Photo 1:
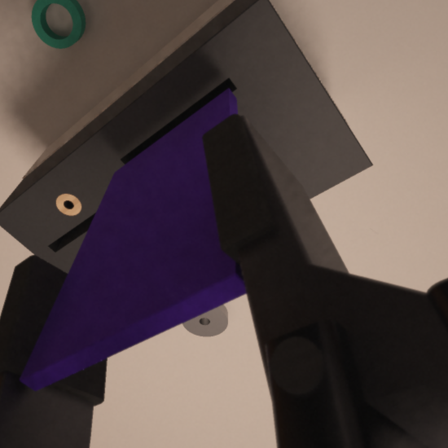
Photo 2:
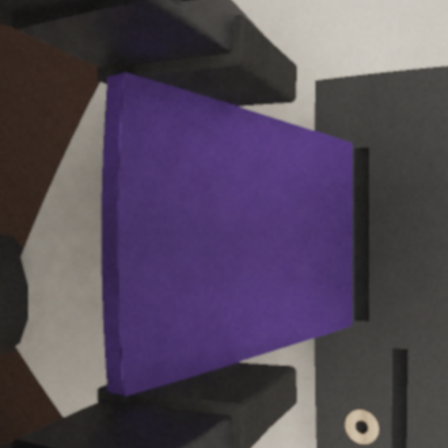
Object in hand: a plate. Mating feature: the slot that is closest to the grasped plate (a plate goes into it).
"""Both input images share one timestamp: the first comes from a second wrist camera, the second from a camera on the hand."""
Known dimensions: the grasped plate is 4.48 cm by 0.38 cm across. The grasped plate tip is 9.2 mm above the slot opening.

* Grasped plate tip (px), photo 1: (171, 137)
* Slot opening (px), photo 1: (174, 126)
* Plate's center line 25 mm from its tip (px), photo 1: (160, 178)
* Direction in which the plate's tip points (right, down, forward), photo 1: [0.12, -0.55, 0.82]
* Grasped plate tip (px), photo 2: (345, 234)
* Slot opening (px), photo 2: (361, 234)
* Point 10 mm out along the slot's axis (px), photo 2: (344, 234)
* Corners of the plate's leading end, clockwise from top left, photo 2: (338, 144), (352, 143), (352, 325), (338, 324)
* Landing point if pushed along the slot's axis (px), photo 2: (360, 234)
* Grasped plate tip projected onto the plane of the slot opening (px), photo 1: (174, 126)
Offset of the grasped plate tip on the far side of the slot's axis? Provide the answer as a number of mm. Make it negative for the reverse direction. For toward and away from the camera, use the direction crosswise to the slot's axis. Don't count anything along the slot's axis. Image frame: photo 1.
-0.1
